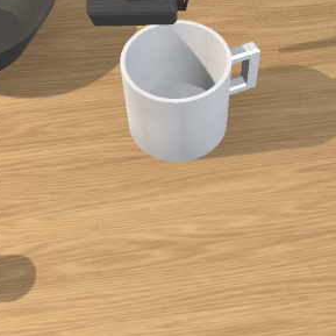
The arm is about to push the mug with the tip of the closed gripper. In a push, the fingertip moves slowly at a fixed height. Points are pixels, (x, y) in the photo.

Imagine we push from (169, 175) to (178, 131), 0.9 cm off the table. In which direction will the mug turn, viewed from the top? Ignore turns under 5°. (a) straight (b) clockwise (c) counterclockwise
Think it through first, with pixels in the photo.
In the photo, it goes mostly up.
The center of mass is at (183, 94). Projected to the push's height, it's at (183, 112).
The push's line passes through the center of mass.
Pushing up, through the center of mass, slides it with almost no turn.
Answer: a
